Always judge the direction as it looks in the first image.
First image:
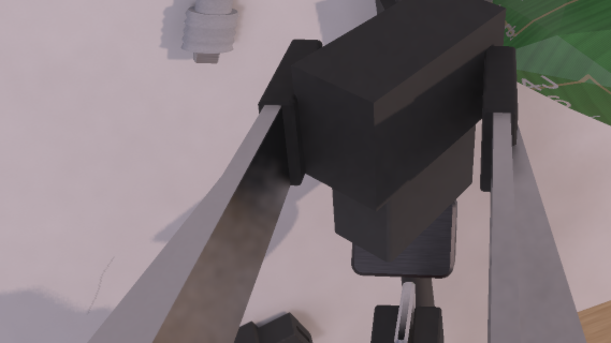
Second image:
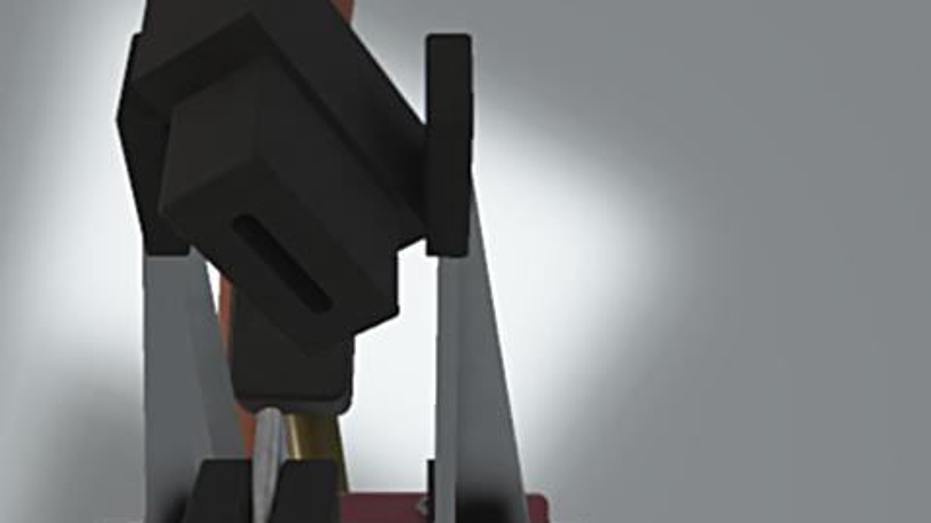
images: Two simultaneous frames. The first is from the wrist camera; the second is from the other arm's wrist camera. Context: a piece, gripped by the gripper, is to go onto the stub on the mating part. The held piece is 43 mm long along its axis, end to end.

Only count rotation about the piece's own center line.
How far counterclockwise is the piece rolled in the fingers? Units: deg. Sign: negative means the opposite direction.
-31.8
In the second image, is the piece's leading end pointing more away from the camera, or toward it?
toward
